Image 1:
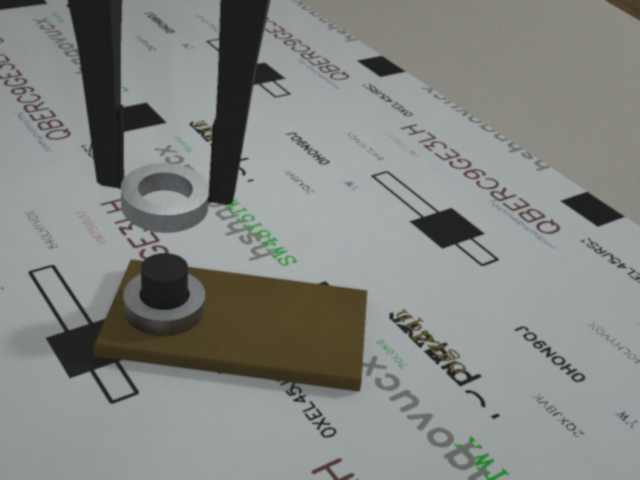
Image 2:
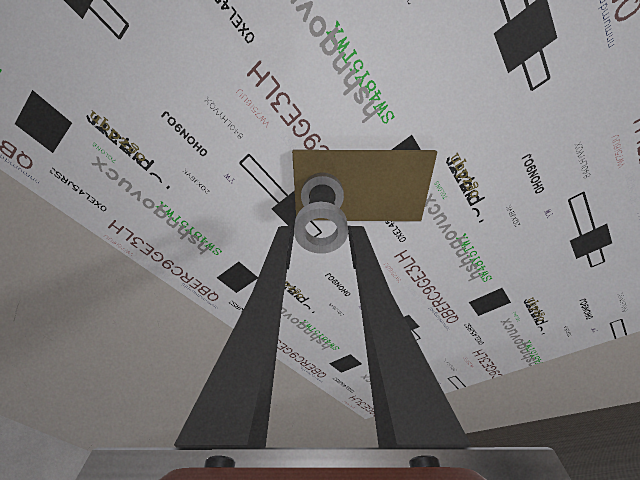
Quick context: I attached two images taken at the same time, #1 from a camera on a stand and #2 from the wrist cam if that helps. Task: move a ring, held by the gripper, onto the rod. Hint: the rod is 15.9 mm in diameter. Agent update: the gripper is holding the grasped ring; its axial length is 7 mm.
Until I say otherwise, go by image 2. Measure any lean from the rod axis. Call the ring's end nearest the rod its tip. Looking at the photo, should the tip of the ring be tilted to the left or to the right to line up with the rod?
To the right.

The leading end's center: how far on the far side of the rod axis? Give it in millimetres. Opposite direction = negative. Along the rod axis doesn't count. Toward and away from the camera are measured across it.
-0.1

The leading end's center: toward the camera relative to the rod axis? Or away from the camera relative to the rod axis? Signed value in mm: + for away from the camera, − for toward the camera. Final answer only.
-0.1
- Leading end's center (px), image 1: [165, 206]
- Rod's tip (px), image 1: [164, 266]
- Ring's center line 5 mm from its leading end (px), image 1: [165, 194]
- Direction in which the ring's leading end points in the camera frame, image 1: [-0.12, 0.78, 0.62]
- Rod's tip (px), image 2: [321, 204]
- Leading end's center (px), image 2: [321, 224]
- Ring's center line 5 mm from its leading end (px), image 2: [321, 229]
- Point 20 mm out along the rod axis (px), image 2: [321, 220]
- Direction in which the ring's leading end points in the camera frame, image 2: [0.00, -0.59, 0.81]
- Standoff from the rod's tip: 24.8 mm
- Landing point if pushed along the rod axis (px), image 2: [322, 204]
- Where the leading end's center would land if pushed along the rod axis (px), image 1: [165, 266]
